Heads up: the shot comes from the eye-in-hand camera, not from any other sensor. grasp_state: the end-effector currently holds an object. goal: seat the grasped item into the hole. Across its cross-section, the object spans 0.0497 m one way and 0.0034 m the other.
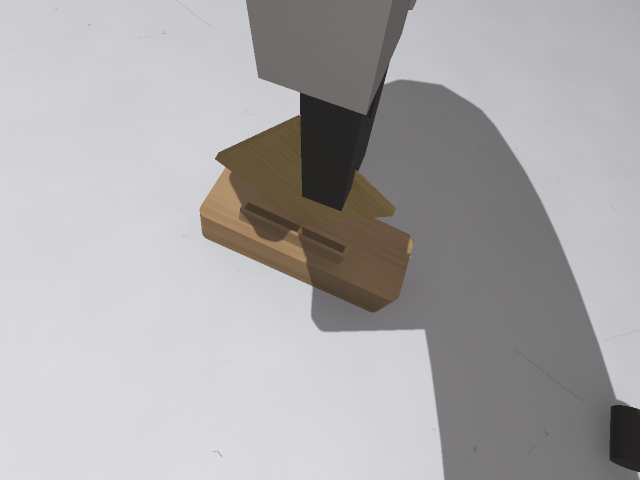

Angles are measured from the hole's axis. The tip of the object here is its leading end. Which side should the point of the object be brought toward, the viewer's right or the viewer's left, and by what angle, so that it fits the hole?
The viewer's right, 30.3°
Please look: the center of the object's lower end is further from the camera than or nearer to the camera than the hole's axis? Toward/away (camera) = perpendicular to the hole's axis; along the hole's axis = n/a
Further
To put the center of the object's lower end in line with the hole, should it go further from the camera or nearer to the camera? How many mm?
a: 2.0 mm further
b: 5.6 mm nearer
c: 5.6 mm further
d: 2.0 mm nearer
b
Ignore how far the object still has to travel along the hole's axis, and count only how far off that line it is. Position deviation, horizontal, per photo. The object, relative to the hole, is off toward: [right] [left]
Left
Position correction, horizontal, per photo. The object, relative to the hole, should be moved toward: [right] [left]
Right
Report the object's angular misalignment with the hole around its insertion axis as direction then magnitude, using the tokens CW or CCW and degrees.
CCW 2.2
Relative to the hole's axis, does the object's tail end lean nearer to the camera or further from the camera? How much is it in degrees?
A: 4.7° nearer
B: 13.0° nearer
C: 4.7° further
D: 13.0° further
B
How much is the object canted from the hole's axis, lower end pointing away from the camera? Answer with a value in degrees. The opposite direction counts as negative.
13.0
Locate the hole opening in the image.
[295, 227]
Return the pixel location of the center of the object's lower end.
[263, 190]
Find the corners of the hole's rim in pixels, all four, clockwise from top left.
[248, 201], [345, 245], [343, 252], [245, 207]
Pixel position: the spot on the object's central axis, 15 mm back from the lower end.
[282, 186]
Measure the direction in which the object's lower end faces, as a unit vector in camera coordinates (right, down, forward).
[-0.64, 0.04, 0.77]
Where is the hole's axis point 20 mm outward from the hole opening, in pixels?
[304, 206]
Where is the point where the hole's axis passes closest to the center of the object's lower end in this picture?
[301, 214]
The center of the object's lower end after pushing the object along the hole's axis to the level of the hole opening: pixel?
[260, 205]
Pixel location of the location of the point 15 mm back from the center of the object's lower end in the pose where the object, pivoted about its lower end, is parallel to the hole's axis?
[267, 171]
